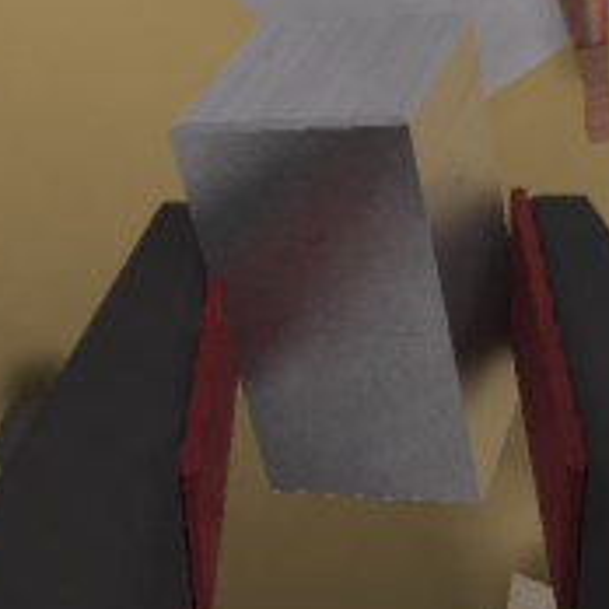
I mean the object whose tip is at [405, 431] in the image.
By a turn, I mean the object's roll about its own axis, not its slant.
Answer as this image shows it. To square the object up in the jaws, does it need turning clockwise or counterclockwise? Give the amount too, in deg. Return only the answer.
counterclockwise, 18 degrees
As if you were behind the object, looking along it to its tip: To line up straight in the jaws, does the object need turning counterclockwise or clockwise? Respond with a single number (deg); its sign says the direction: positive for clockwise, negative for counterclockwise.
-18
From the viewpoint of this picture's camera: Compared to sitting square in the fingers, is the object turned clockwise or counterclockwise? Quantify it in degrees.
clockwise, 18 degrees
